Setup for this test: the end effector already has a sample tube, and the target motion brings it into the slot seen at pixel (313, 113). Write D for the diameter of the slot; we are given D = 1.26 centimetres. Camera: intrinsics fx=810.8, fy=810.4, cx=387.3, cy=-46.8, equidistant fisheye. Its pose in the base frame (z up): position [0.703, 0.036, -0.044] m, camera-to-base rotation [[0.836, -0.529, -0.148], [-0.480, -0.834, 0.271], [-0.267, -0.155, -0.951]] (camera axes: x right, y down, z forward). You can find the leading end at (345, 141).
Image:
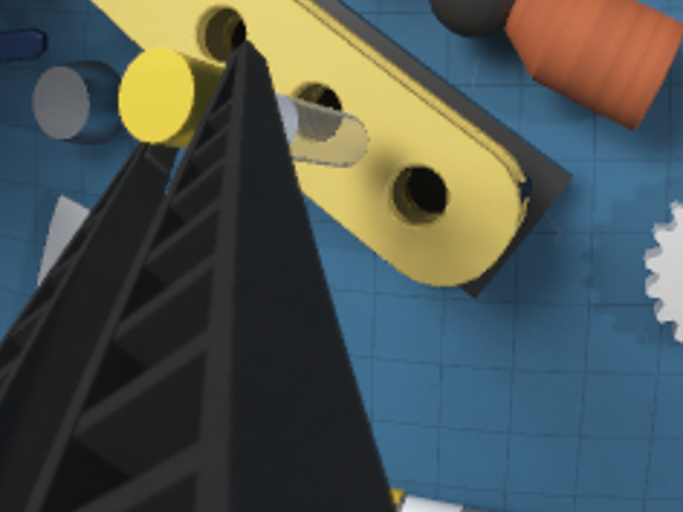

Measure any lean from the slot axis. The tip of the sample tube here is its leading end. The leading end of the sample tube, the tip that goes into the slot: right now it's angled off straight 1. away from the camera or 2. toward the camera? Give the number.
2
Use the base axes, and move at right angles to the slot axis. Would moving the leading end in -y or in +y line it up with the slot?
+y
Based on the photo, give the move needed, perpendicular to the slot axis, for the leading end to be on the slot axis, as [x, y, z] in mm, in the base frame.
[-7.4, 9.7, 0.0]
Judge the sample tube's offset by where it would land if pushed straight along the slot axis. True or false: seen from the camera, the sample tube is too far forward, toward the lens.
True
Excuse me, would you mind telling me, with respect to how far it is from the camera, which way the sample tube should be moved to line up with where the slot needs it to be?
Farther from the camera
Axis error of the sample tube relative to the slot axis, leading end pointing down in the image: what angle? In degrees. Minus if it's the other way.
10
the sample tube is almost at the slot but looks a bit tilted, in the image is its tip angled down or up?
its tip is angled down.
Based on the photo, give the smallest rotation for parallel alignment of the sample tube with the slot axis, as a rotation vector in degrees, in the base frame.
[11, 2, 0]
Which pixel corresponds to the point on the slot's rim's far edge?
(285, 117)
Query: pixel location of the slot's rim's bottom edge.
(317, 142)
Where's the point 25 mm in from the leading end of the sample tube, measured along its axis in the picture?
(279, 126)
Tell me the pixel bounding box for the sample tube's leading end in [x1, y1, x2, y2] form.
[323, 117, 367, 165]
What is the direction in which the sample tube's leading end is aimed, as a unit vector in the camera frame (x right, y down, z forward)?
[0.38, 0.30, 0.87]
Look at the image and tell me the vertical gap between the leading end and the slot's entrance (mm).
12.4
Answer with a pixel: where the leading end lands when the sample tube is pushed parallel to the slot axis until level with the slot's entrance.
(364, 137)
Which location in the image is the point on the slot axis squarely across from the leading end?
(290, 115)
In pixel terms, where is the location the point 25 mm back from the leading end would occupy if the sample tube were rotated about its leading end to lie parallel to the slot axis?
(296, 151)
